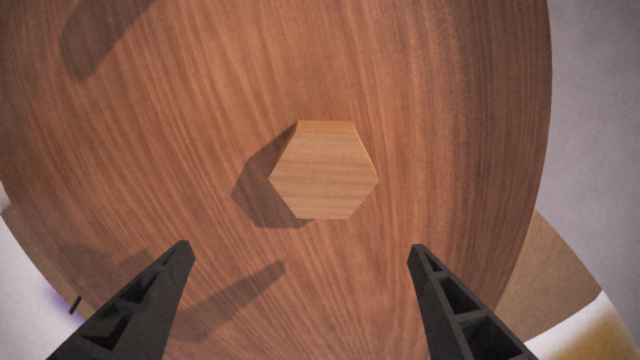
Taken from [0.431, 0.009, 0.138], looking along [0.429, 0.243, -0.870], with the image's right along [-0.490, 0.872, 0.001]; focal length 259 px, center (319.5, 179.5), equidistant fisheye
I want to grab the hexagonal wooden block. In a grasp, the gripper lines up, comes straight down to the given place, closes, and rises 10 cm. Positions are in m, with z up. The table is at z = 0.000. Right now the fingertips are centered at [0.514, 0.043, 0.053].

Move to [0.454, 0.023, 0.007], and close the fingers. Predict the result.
The fingers miss it, and close on air.

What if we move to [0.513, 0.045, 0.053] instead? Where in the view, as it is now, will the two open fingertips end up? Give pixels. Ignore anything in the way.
[196, 250] and [413, 253]
